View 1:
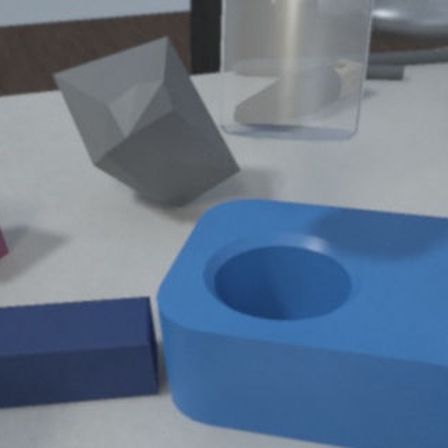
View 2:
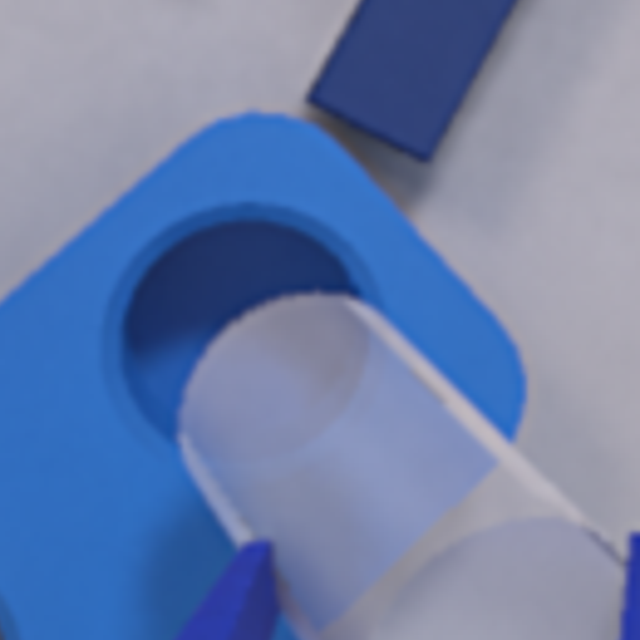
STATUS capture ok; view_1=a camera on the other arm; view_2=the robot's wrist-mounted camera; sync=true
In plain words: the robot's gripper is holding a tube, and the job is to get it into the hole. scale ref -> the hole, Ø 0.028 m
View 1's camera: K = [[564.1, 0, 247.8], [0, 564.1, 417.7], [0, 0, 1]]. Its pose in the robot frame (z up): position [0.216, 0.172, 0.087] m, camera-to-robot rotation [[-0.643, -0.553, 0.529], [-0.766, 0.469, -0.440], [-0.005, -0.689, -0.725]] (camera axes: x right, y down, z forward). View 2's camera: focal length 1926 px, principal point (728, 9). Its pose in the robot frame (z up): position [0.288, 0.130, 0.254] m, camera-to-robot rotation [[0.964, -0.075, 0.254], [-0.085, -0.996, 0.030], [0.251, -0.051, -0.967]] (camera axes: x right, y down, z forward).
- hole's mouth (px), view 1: (283, 272)
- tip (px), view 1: (288, 136)
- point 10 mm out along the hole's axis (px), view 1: (285, 225)
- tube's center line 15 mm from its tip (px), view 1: (295, 36)
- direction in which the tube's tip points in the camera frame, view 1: [-0.05, 0.92, 0.40]
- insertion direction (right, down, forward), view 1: [0.00, 0.69, 0.73]
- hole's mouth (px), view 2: (246, 342)
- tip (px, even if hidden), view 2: (296, 403)
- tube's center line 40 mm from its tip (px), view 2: (445, 586)
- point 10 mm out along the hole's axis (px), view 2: (247, 353)
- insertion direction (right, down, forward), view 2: [-0.25, 0.05, 0.97]
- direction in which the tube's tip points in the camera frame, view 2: [-0.51, -0.22, 0.83]
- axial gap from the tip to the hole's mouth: 23.7 mm
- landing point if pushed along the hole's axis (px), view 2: (289, 373)
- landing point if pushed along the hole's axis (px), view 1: (282, 256)
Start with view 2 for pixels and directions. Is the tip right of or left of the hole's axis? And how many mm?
right, 4.8 mm
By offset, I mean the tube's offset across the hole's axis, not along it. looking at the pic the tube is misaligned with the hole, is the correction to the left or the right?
to the left
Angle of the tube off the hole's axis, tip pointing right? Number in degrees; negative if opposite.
-17
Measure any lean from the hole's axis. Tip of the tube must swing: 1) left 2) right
2
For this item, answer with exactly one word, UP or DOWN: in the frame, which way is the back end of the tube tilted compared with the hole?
DOWN
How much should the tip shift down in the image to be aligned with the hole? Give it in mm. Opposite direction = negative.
-3.6
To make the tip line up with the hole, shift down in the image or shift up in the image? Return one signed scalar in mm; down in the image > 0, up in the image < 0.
-3.6
